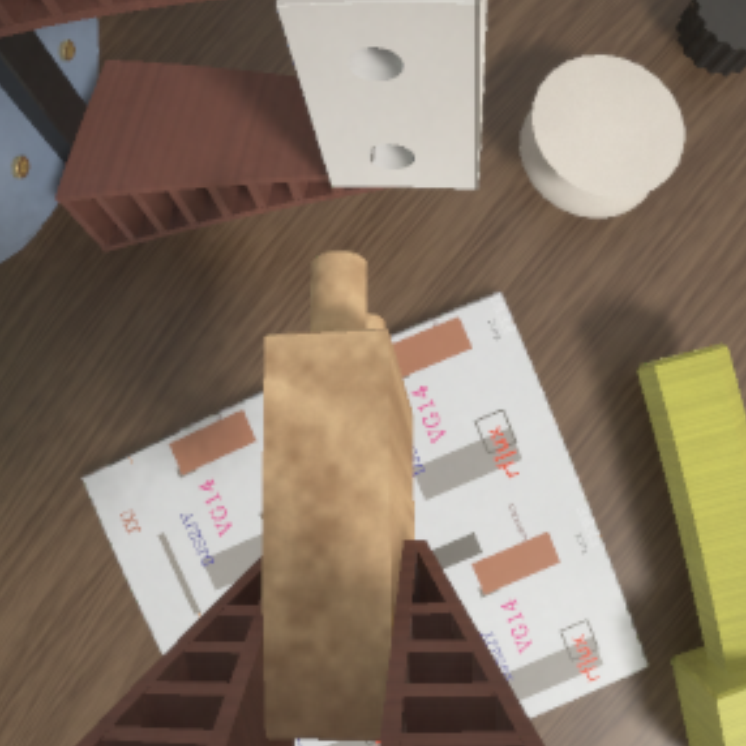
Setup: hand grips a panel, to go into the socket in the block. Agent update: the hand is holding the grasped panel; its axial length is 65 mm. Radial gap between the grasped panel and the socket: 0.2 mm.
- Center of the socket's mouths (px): (383, 114)
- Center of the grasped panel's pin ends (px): (351, 291)
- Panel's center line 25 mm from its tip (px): (351, 446)
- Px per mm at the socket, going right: 6.3
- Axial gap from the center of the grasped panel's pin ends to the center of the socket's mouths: 28 mm
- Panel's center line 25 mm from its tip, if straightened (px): (337, 445)
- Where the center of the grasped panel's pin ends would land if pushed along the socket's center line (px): (367, 146)
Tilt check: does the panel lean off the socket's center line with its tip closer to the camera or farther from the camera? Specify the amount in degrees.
1.8° closer
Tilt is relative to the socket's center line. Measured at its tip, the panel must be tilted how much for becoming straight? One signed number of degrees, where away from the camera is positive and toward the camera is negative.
+1.8°
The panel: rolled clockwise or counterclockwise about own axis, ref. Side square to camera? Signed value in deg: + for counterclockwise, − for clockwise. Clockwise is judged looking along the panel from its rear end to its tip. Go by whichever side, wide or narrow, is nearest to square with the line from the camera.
8.1
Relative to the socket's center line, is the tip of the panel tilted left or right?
Left
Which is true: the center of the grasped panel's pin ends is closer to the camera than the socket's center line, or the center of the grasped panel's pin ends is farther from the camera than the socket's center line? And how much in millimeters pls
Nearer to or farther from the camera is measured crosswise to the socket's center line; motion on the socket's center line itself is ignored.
10 mm farther
